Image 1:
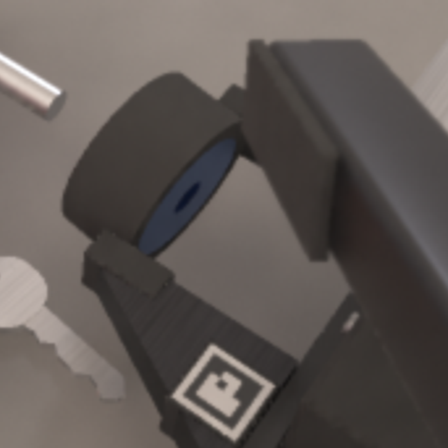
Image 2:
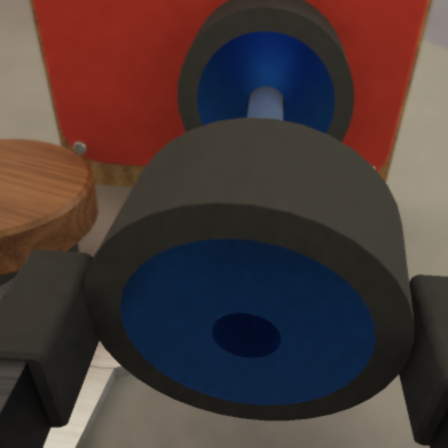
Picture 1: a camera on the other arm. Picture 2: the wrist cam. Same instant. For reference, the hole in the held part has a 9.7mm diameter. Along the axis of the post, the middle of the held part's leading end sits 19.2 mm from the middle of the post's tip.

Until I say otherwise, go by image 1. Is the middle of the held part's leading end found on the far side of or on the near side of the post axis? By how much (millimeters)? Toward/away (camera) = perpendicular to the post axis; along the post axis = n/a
Far side, 2 mm

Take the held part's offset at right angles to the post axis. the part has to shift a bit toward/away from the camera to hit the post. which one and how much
toward, 2 mm

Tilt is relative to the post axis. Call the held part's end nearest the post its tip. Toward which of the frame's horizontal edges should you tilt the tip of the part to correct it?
Toward the bottom edge

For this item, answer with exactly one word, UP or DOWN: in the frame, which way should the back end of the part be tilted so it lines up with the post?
UP

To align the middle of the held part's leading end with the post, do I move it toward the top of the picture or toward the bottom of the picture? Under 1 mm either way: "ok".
ok
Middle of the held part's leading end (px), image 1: (122, 145)
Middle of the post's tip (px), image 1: (56, 106)
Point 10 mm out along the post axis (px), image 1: (89, 126)
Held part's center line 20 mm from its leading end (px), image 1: (186, 196)
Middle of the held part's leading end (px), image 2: (265, 241)
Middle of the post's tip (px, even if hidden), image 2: (261, 177)
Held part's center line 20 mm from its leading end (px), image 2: (246, 335)
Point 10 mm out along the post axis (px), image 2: (259, 205)
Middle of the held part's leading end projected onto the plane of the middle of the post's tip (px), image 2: (267, 183)
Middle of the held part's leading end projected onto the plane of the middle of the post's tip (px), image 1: (59, 106)
